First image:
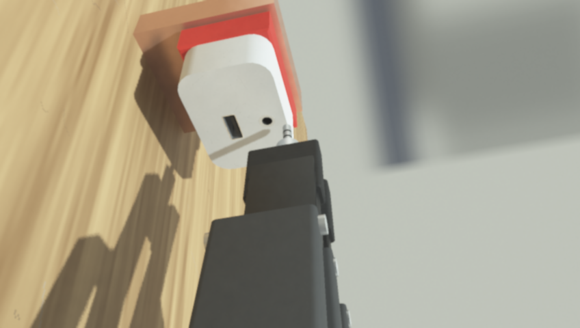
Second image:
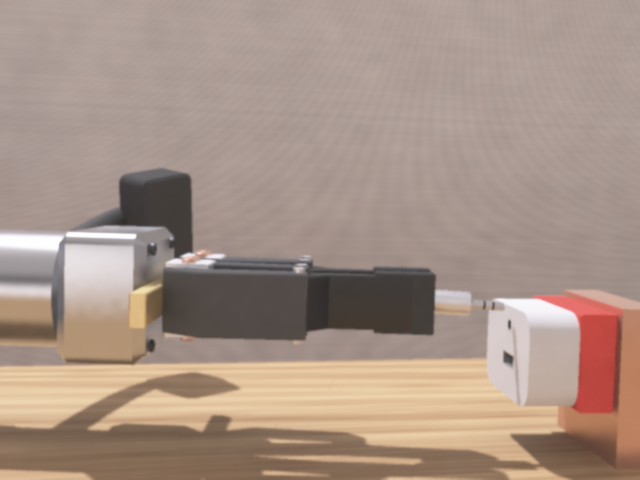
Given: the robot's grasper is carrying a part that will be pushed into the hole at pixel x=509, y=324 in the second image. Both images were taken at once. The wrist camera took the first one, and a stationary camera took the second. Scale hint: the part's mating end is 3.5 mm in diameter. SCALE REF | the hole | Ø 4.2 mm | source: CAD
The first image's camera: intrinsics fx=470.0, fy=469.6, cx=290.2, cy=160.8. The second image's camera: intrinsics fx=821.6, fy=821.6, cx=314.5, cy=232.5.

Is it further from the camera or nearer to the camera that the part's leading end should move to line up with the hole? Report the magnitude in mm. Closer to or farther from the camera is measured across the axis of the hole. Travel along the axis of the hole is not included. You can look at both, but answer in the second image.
further, 3.4 mm
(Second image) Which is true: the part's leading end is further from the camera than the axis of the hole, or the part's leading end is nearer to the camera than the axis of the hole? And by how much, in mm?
nearer, 3.4 mm
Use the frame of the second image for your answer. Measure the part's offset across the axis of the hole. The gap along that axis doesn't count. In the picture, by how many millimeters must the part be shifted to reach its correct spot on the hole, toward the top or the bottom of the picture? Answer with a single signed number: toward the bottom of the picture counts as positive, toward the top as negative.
+7.0 mm
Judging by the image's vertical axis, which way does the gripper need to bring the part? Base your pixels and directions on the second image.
Down
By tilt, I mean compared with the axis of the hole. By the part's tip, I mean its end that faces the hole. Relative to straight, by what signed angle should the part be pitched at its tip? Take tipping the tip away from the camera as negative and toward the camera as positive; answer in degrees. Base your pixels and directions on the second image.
-7°
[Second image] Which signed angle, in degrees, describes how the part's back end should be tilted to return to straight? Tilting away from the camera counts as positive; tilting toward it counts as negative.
-7°
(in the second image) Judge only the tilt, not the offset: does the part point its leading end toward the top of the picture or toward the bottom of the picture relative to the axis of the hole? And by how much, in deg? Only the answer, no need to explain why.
down, 4 deg
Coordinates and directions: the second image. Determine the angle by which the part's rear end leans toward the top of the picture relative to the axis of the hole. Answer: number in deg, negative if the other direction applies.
4
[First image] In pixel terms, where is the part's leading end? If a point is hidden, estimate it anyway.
(286, 127)
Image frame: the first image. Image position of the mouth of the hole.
(267, 121)
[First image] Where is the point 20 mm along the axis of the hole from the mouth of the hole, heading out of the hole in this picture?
(266, 156)
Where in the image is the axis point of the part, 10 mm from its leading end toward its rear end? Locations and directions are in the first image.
(287, 141)
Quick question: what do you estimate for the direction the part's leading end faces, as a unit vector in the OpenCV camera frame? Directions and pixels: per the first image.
[-0.04, -0.61, 0.79]
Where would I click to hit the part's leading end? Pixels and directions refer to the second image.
(504, 306)
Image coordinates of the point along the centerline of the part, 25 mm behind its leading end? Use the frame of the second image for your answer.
(441, 302)
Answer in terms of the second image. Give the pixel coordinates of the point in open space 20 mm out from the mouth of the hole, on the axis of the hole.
(460, 324)
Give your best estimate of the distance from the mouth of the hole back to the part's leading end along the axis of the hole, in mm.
3.1 mm
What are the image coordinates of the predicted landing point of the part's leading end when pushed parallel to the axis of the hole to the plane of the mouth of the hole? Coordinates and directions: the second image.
(512, 306)
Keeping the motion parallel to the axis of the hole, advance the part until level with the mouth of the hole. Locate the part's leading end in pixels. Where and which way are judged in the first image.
(286, 121)
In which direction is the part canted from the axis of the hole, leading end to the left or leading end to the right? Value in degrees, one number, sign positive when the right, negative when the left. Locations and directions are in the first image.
-1
